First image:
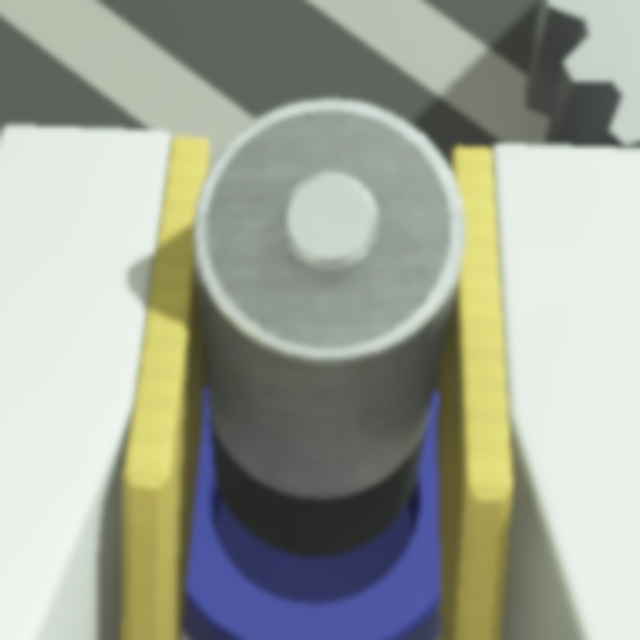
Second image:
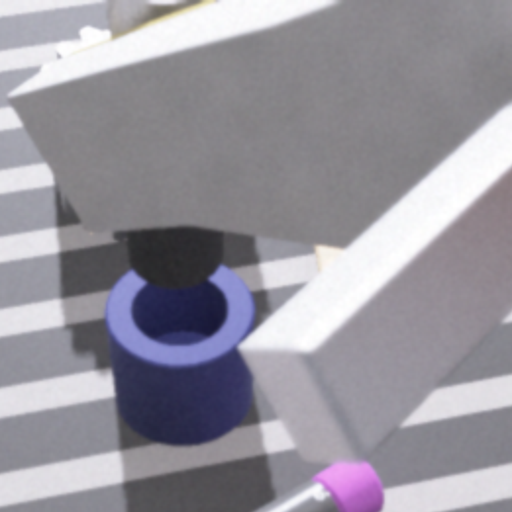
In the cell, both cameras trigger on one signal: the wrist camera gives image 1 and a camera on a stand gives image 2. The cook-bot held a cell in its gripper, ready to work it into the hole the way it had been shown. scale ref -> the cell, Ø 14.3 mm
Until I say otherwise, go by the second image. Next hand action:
It's lined up and straight, so guide it straight in.
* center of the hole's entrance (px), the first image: [315, 494]
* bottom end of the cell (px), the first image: [316, 452]
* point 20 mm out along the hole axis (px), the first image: [317, 426]
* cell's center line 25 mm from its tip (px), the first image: [322, 354]
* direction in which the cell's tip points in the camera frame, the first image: [-0.04, 0.47, 0.88]
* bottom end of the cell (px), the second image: [175, 255]
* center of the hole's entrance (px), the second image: [179, 308]
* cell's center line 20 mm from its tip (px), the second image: [171, 154]
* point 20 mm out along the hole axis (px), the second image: [175, 216]
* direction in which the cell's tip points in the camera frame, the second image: [-0.01, 0.58, 0.81]
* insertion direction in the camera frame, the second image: [-0.01, 0.58, 0.82]
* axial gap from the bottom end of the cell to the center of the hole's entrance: 12 mm
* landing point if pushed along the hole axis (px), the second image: [178, 308]
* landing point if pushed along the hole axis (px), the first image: [314, 491]
